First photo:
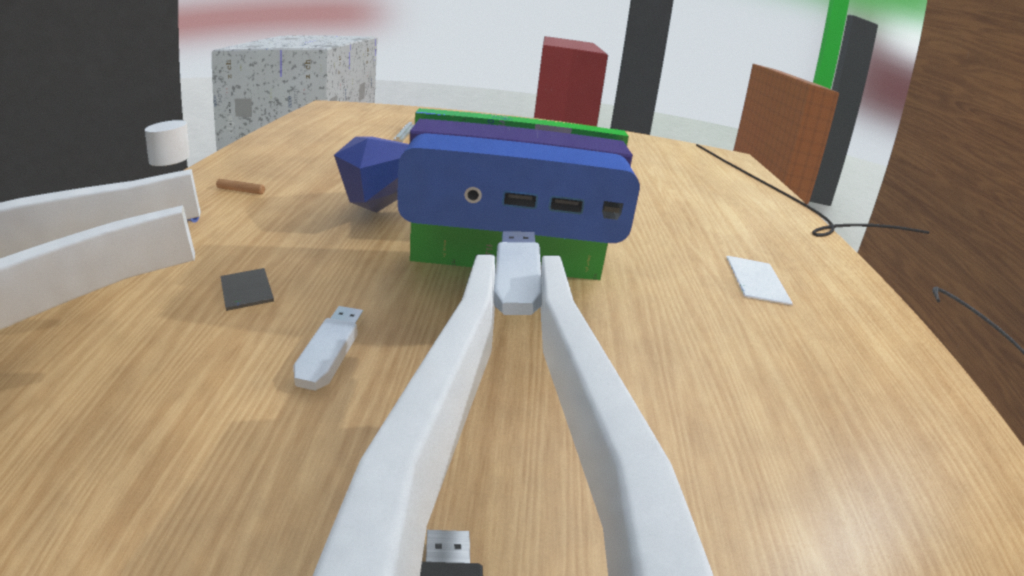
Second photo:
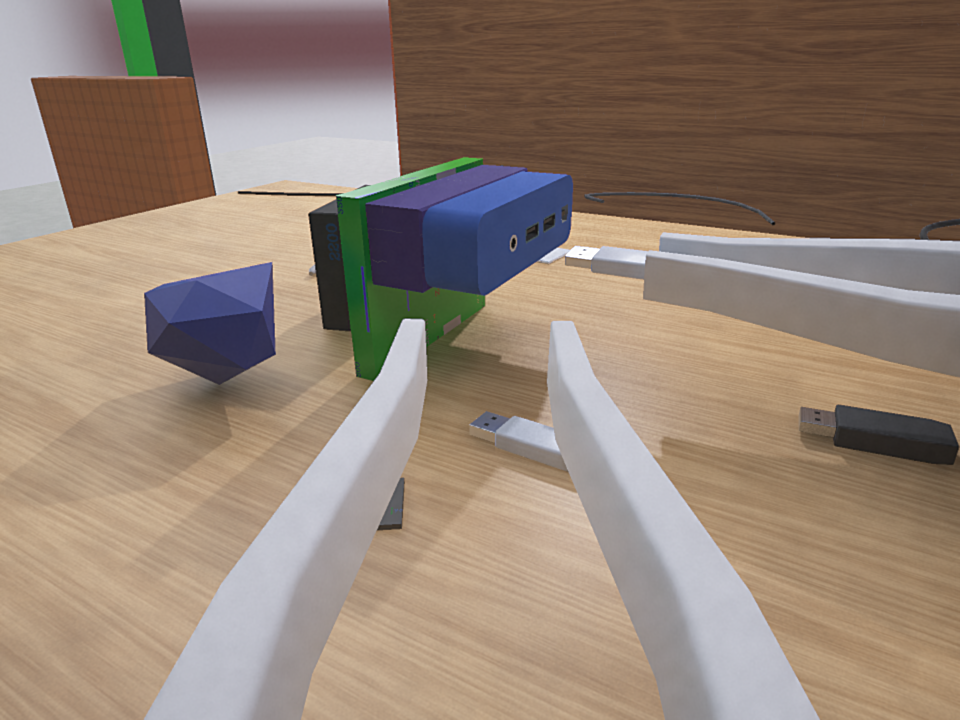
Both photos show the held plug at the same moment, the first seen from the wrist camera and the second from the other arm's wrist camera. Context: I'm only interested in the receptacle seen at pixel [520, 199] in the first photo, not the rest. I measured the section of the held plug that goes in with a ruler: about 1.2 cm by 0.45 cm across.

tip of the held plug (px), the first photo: (518, 236)
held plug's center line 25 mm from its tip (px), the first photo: (518, 267)
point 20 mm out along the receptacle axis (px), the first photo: (519, 218)
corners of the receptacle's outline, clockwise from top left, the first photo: (504, 192), (536, 195), (534, 207), (503, 204)
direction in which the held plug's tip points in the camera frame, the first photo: [0.02, -0.50, 0.87]
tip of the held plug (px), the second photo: (570, 255)
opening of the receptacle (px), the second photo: (532, 232)
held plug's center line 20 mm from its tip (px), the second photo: (615, 261)
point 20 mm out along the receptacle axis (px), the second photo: (575, 237)
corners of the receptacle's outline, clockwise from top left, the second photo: (526, 229), (538, 223), (538, 234), (526, 241)
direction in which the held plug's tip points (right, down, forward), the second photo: [-0.88, -0.19, 0.43]
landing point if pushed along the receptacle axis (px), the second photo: (532, 250)
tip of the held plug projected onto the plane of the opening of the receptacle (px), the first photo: (518, 219)
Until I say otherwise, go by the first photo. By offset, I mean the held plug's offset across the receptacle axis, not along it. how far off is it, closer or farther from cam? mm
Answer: farther, 8.4 mm
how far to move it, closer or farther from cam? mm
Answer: closer, 8.4 mm
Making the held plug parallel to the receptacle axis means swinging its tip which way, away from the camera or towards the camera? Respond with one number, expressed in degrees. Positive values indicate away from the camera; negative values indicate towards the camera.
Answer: 0
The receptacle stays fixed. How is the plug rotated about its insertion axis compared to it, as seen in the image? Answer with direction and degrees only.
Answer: counterclockwise 6 degrees
